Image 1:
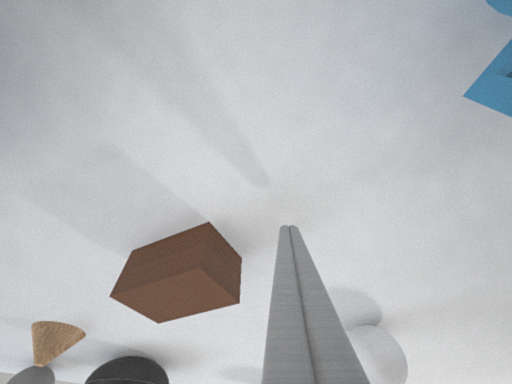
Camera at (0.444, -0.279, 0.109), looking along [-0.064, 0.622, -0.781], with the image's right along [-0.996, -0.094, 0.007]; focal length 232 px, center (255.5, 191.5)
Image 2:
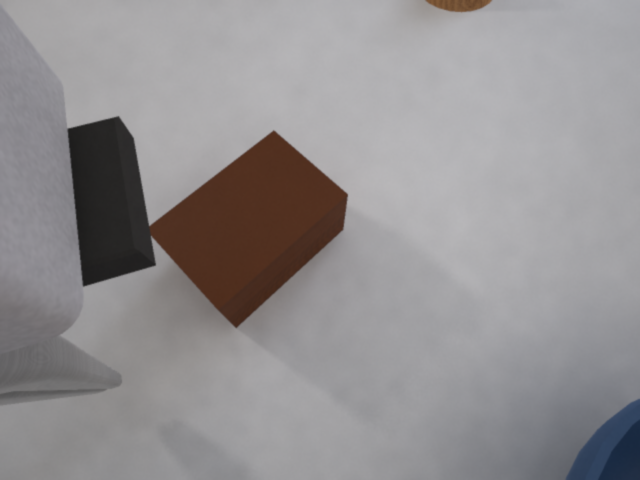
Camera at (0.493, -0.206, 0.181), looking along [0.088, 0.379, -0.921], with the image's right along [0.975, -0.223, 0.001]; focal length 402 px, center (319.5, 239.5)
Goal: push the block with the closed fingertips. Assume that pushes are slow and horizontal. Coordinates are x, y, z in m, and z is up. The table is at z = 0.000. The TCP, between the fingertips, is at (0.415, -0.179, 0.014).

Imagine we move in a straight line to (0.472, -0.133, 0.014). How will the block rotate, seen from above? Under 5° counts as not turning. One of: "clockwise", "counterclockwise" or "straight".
straight

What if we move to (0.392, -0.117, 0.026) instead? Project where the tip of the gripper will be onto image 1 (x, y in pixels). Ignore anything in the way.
(306, 298)

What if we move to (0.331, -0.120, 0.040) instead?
(397, 320)
